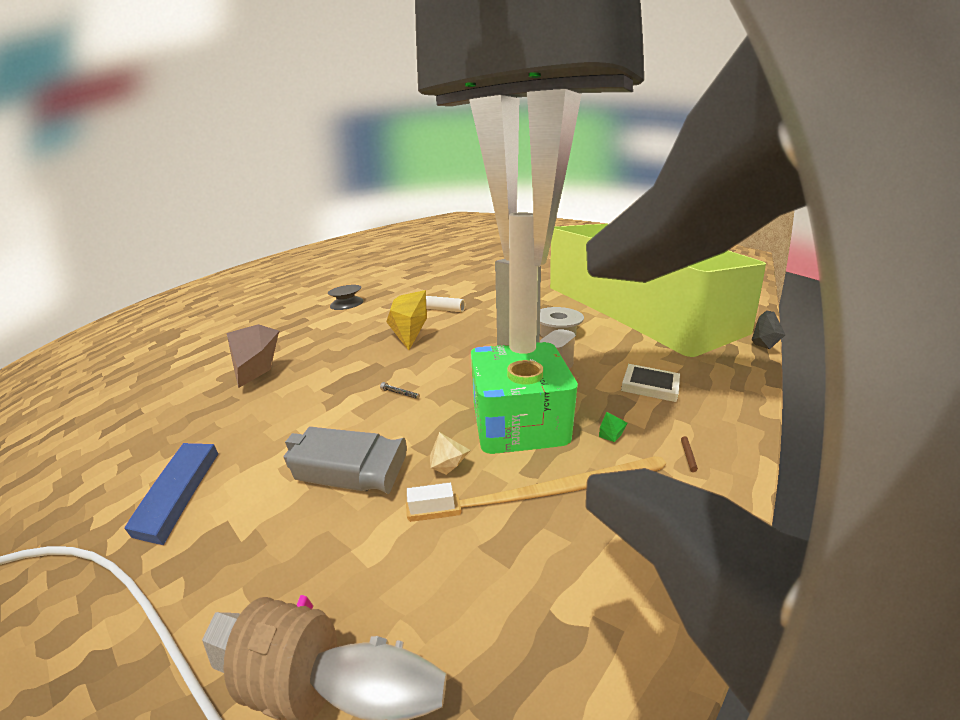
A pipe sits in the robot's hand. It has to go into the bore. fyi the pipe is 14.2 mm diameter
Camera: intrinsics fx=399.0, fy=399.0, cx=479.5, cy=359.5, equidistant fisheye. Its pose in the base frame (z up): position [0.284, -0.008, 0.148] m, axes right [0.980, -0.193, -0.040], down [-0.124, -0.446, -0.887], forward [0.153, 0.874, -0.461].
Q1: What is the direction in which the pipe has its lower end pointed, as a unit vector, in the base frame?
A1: [0.00, 0.03, -1.00]
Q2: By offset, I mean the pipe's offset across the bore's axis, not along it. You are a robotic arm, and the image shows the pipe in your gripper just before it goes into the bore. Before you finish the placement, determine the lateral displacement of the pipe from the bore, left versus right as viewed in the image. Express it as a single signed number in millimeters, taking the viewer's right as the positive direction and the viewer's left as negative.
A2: -1.6 mm
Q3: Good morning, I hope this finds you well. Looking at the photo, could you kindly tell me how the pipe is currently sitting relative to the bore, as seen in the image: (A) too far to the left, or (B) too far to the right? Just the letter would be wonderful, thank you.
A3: A
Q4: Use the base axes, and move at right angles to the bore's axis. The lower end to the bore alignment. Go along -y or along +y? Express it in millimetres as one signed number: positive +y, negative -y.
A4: -3.0
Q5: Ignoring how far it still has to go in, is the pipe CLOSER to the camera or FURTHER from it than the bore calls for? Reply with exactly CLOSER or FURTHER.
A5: FURTHER
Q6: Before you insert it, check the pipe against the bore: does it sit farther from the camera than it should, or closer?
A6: Farther
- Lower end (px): (522, 347)
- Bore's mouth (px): (525, 368)
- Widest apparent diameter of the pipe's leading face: 26 px
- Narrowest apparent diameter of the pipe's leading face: 12 px
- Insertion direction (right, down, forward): [0.04, 0.89, 0.46]
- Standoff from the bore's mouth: 11.5 mm
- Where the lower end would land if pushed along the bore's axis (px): (522, 366)
